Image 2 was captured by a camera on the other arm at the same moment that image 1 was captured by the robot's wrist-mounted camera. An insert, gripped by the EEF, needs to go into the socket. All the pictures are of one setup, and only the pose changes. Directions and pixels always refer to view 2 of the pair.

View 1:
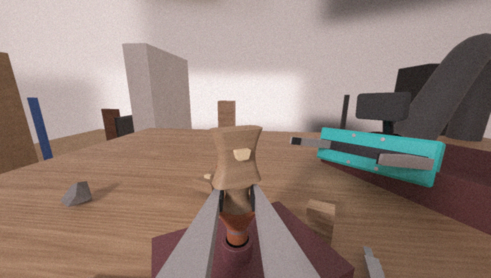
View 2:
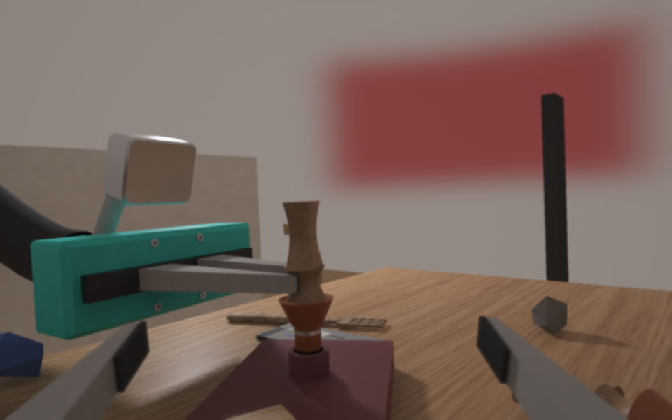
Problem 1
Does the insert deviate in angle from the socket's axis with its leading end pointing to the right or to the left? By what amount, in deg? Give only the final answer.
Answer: 0°

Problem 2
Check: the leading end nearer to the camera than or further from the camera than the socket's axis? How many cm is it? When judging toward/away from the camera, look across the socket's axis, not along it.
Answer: 0.00 cm

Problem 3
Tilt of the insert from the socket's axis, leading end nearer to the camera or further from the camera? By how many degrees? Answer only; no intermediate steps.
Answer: 0°

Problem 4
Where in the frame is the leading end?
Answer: (308, 347)

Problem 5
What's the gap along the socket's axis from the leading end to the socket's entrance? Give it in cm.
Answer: 0.09 cm

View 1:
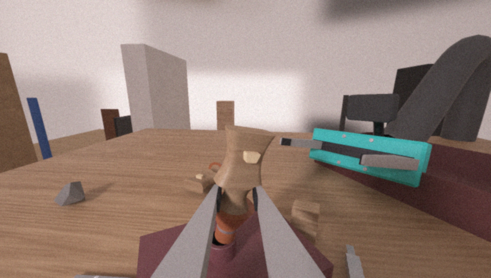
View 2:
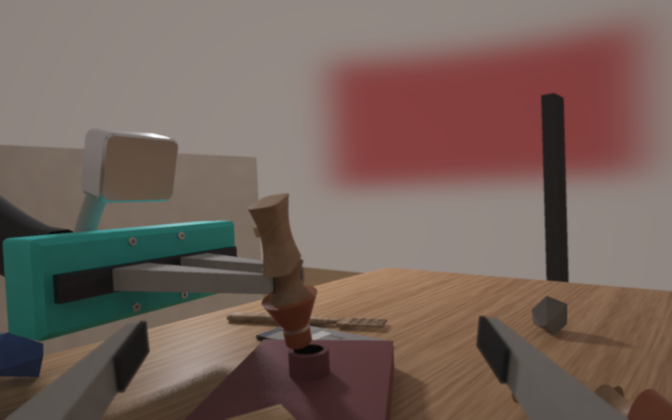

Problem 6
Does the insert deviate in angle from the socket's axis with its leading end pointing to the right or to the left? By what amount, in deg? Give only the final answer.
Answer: Right, 9°

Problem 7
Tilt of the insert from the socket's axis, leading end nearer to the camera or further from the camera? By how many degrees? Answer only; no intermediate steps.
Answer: Further, 10°

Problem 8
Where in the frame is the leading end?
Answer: (299, 342)

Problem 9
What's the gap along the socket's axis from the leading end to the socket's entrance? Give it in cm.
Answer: 0.39 cm
